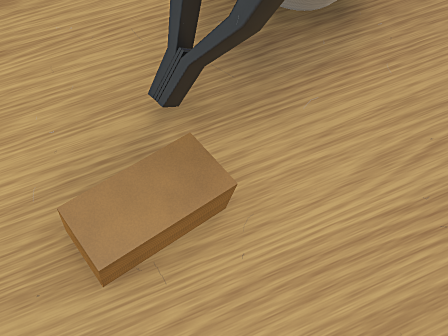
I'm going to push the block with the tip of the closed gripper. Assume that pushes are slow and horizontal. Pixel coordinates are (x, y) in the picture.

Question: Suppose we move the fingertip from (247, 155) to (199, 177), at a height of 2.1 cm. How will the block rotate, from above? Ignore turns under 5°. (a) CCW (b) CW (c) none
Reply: c
